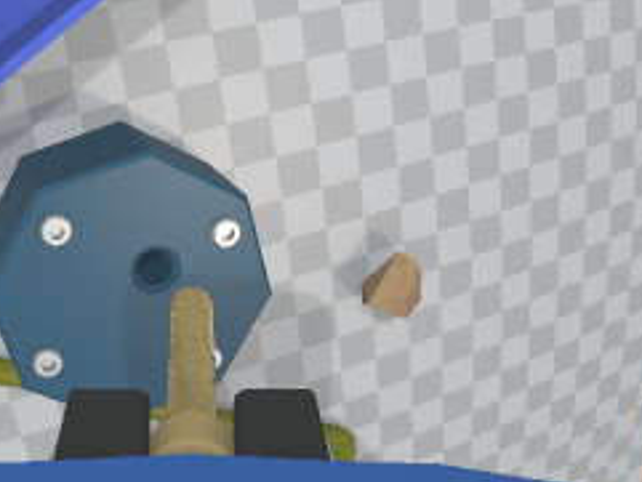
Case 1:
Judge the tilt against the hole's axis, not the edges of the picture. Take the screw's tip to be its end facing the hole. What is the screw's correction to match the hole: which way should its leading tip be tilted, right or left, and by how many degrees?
Left, 17.2 degrees

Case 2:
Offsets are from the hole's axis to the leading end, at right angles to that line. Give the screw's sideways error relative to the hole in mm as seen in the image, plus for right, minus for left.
-5 mm

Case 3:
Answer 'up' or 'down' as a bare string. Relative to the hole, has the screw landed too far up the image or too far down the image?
up
